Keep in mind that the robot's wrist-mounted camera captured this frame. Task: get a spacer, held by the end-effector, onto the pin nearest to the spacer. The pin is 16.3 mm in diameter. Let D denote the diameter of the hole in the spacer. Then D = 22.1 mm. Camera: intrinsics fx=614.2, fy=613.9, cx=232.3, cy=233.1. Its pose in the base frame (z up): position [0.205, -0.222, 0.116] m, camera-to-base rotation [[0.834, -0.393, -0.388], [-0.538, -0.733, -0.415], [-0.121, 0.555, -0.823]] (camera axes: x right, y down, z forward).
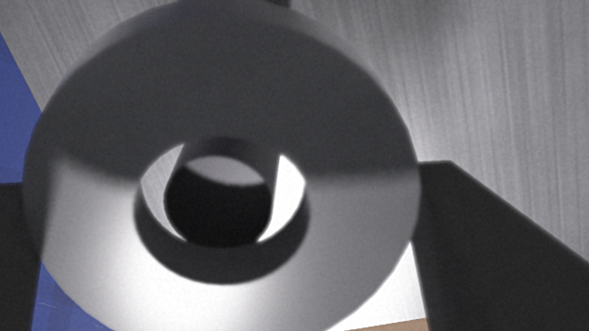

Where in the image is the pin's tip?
(218, 206)
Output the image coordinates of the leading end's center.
(222, 182)
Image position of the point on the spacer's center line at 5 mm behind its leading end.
(221, 201)
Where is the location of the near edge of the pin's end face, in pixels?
(231, 159)
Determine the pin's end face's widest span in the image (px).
111 px
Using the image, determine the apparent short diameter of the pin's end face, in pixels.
93 px
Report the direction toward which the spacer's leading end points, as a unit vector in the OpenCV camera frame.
[-0.01, -0.56, 0.83]
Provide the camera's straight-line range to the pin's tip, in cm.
9.0 cm
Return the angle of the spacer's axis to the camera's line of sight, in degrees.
30 deg
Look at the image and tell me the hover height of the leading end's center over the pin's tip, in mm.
3.3 mm
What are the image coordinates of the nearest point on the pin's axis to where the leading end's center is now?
(214, 218)
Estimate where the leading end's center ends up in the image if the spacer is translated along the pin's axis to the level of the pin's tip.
(225, 171)
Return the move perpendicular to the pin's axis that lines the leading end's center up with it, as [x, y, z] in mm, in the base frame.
[-4.1, -4.4, 0.0]
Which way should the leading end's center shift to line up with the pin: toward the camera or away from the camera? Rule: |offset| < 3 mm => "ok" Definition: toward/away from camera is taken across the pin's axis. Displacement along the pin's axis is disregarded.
away
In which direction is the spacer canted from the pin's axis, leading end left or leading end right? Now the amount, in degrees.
left, 7 deg
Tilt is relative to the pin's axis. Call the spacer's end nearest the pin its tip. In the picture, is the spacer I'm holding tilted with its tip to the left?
Yes
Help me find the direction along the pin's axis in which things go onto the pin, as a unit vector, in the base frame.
[0.00, 0.00, -1.00]
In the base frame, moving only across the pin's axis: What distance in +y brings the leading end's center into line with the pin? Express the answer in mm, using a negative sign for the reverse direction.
-4.4
